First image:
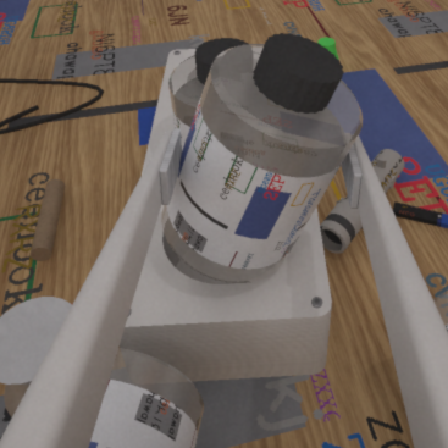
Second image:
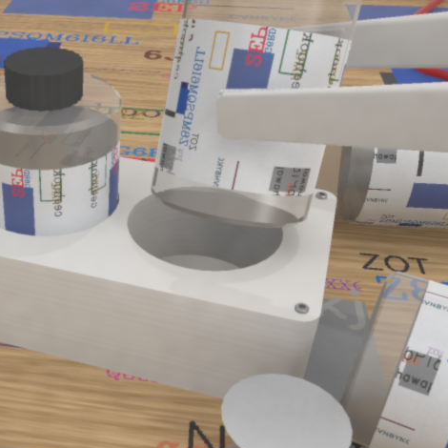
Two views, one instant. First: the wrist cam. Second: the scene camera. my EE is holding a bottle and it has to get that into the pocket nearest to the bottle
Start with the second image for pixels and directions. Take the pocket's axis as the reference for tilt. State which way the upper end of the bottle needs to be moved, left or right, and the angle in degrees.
Left, 4 degrees

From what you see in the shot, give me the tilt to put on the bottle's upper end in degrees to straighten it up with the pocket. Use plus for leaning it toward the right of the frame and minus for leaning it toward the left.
-4°

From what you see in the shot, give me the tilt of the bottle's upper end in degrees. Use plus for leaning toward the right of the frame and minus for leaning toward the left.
4°

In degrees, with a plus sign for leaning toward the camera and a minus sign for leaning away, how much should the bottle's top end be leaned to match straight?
+20°

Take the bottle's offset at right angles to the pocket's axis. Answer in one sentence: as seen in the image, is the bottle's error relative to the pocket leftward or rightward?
Its error is rightward.
